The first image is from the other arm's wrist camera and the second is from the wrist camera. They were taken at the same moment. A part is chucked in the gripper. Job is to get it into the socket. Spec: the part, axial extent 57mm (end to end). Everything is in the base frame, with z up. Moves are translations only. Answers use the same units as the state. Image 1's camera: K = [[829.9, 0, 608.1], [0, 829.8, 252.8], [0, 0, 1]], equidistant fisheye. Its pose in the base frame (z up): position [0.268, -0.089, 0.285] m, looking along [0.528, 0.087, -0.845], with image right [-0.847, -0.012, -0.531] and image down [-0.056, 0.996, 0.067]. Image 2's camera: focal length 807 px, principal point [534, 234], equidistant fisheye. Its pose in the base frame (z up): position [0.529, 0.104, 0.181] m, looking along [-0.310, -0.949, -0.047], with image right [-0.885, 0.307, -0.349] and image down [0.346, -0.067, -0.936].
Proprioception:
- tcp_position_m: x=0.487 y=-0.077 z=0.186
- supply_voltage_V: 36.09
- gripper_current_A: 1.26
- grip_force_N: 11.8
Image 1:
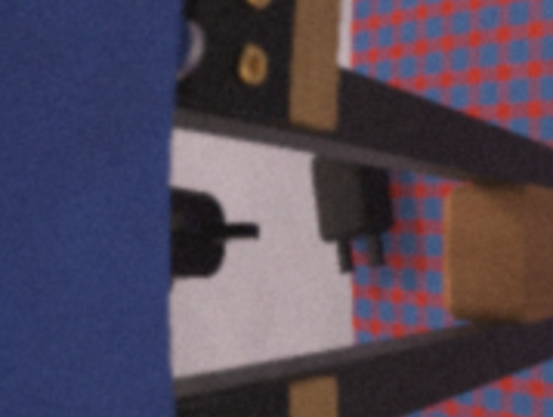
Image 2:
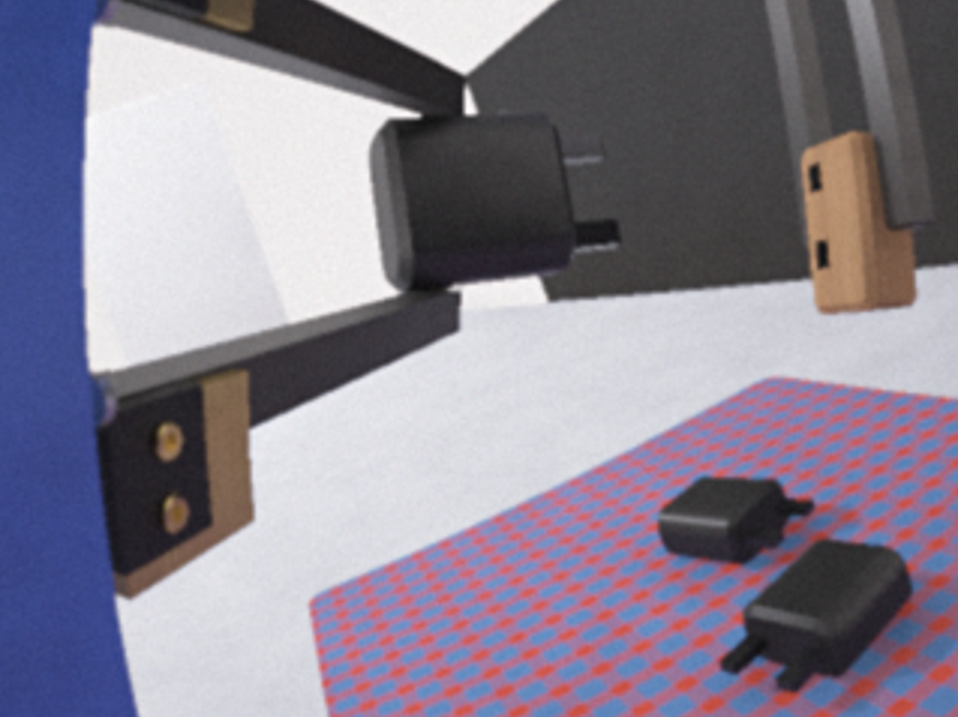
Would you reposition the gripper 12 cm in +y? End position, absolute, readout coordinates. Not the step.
x=0.487 y=0.043 z=0.186
